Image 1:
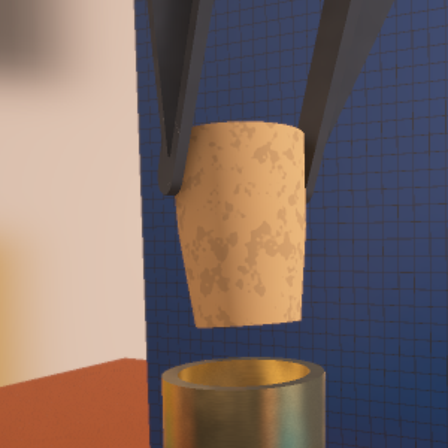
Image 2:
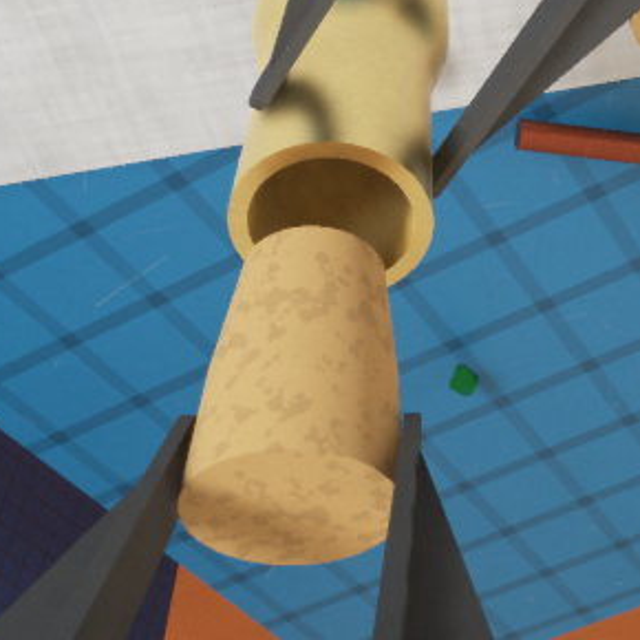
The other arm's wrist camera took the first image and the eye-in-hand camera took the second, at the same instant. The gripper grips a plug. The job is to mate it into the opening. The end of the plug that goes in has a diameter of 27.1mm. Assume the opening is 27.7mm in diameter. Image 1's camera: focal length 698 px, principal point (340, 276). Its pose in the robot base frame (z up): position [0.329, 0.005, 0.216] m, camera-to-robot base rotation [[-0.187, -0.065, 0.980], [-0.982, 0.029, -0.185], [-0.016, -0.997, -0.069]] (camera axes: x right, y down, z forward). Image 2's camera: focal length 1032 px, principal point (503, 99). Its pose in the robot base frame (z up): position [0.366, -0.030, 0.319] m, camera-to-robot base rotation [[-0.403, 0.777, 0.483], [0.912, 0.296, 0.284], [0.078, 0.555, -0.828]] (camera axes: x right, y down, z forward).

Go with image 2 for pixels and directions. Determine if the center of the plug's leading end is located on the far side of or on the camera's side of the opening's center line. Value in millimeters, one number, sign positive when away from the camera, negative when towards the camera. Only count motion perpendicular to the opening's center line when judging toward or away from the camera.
2.3
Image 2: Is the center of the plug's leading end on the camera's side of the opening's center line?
no
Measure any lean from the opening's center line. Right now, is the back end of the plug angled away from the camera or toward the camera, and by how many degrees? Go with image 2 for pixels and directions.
Away from the camera, 6 degrees
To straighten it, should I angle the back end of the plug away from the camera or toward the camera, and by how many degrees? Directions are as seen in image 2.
Toward the camera, 6 degrees
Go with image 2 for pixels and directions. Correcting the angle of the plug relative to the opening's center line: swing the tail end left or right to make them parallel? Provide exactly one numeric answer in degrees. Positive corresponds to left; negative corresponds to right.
1
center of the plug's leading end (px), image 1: (248, 323)
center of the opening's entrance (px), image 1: (244, 371)
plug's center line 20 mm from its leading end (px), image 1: (243, 230)
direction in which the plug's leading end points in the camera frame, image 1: [0.06, 1.00, -0.02]
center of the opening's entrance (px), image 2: (331, 224)
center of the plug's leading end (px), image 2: (314, 274)
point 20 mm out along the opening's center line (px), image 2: (322, 310)
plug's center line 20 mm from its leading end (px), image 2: (304, 380)
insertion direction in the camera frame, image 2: [-0.07, -0.55, 0.83]
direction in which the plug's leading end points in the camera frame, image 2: [-0.07, -0.63, 0.77]
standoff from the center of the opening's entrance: 10.0 mm
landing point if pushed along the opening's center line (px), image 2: (319, 233)
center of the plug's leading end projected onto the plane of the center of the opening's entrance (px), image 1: (249, 369)
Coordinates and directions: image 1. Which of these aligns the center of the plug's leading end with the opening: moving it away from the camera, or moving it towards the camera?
towards
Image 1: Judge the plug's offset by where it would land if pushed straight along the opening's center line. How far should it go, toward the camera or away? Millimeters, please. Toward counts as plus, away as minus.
+2.7 mm
